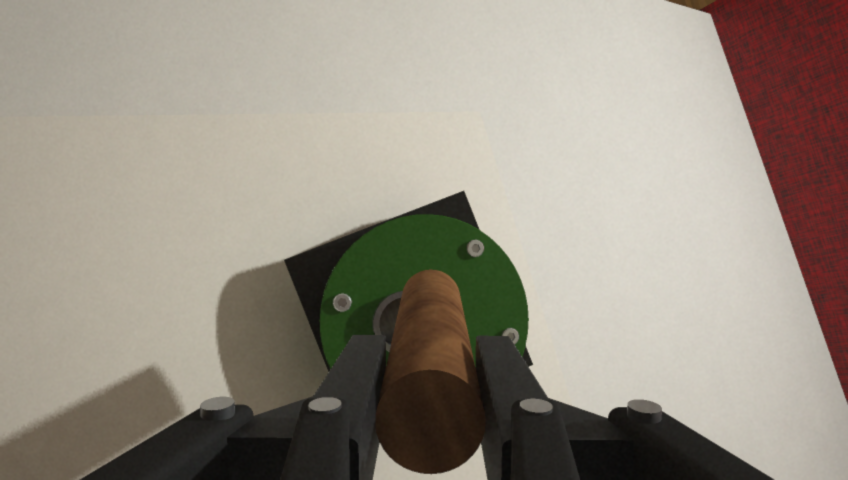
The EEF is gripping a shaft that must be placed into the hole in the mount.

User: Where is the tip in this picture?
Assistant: (430, 298)
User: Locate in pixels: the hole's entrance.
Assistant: (405, 323)
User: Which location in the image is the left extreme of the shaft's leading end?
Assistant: (401, 297)
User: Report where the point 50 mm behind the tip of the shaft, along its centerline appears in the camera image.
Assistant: (430, 346)
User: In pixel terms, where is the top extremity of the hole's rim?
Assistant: (405, 297)
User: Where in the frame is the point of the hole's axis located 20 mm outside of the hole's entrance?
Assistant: (413, 328)
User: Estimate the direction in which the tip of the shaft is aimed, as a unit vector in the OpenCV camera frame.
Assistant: [0.01, -0.14, 0.99]
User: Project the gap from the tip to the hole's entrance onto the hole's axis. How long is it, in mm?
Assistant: Hard to tell from nearly end-on: roughly 11 to 34 mm. A look from the side would settle it.
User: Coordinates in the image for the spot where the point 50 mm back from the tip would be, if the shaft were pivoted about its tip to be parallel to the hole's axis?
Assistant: (467, 304)
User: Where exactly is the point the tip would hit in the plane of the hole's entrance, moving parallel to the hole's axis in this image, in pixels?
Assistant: (417, 295)
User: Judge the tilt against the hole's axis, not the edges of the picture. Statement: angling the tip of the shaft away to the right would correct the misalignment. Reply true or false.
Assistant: false
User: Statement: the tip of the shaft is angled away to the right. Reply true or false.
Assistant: true
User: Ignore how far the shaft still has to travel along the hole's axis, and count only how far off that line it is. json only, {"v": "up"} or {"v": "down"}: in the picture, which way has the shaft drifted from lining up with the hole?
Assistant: {"v": "up"}
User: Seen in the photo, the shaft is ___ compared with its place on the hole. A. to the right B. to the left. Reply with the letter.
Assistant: A
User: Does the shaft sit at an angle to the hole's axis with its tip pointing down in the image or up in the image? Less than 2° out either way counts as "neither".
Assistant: Up
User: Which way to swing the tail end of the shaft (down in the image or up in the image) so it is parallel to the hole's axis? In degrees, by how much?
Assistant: Up, 12°
